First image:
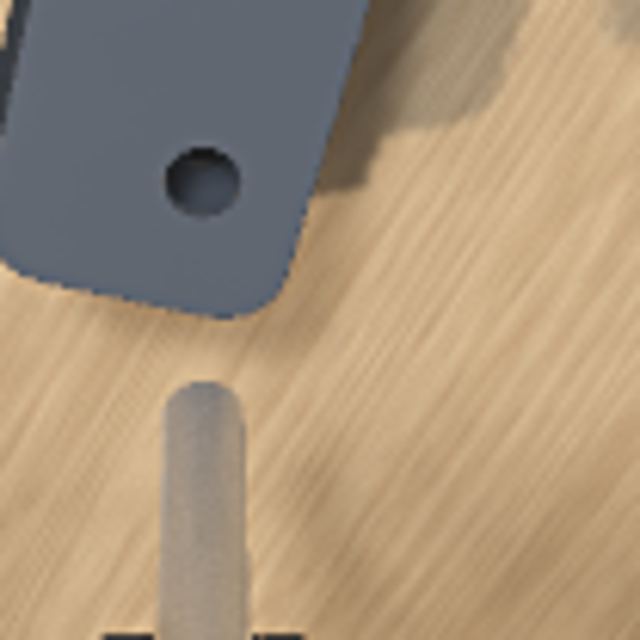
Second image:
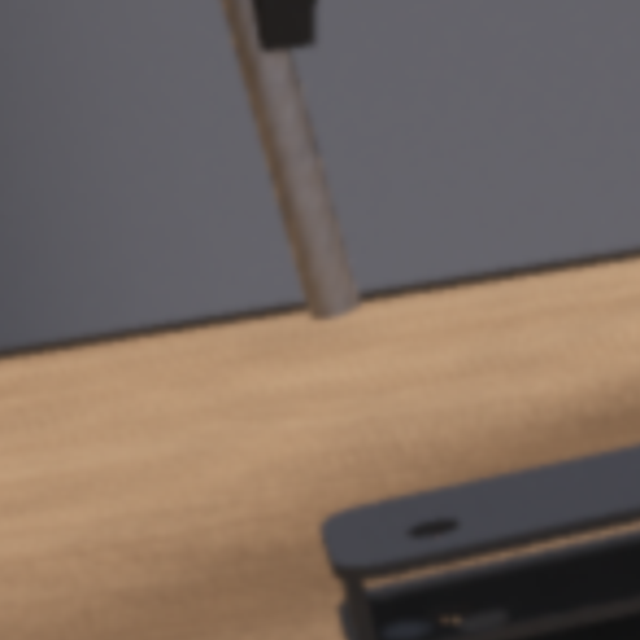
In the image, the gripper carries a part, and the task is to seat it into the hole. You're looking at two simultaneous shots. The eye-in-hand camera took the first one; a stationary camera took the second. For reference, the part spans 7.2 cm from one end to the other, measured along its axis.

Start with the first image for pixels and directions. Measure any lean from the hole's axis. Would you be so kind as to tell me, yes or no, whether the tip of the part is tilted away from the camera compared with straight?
No
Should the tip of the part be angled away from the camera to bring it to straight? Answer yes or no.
yes
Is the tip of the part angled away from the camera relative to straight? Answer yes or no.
no
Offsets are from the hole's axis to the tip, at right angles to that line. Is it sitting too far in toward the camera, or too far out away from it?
Too far out away from it
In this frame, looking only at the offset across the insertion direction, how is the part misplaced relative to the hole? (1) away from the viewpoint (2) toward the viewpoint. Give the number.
1
